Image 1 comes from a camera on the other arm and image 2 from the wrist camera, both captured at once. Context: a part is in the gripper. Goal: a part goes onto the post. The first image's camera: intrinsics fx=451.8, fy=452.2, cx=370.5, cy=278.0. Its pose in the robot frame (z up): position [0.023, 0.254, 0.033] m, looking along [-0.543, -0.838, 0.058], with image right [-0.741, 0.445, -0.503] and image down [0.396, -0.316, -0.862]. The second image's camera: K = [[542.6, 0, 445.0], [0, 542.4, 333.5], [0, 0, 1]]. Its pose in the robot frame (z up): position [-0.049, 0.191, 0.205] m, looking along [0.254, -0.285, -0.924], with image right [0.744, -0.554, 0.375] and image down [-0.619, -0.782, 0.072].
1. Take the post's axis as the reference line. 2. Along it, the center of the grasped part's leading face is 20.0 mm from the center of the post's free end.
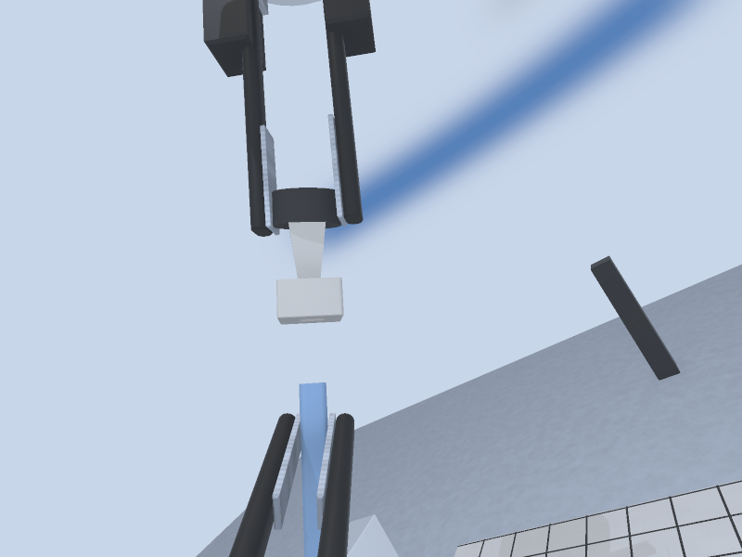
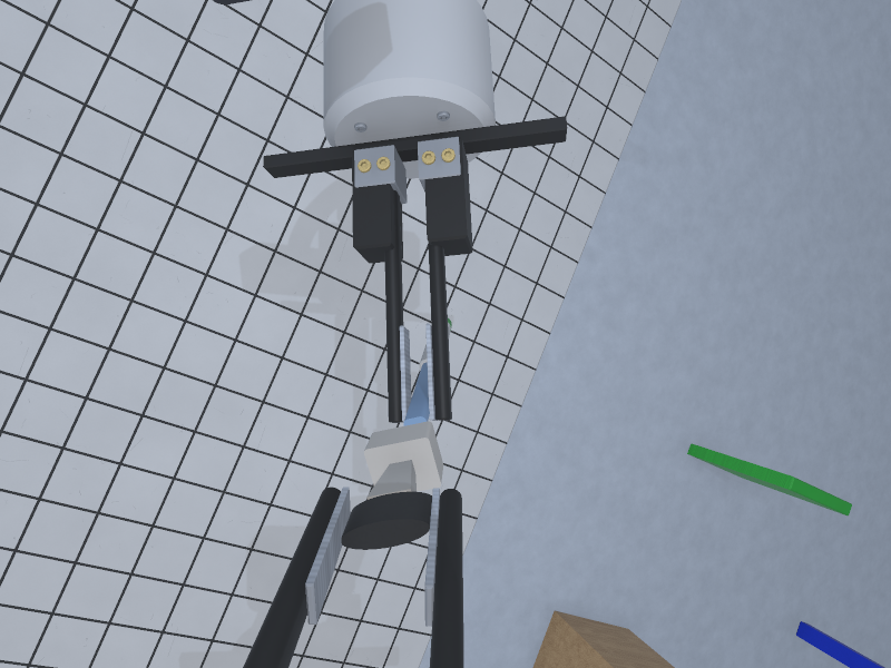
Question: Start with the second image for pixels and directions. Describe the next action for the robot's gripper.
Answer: It's lined up and straight, so guide it straight on.

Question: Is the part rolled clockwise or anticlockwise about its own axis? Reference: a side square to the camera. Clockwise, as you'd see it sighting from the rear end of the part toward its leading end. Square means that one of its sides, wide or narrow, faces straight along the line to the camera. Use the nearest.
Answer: anticlockwise

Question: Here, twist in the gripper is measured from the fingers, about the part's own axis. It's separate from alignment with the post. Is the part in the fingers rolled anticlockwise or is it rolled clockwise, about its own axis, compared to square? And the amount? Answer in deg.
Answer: 14° anticlockwise
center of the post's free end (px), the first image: x=312, y=383
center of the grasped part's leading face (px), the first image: x=310, y=320
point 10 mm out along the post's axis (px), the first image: x=311, y=351
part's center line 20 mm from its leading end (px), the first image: x=308, y=260
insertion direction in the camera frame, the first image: [0.06, 0.98, -0.21]
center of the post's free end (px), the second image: x=415, y=424
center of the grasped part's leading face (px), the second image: x=407, y=450
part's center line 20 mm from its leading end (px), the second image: x=398, y=482
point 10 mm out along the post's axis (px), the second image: x=412, y=436
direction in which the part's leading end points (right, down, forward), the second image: [0.06, -0.26, 0.96]
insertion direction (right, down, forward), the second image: [0.06, -0.26, 0.96]
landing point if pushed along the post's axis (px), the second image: x=414, y=424
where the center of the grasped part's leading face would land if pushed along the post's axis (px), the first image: x=313, y=383

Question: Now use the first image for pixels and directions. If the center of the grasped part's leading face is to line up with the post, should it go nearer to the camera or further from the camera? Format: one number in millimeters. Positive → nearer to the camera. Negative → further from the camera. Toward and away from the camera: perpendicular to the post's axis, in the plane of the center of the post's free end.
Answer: -0.1
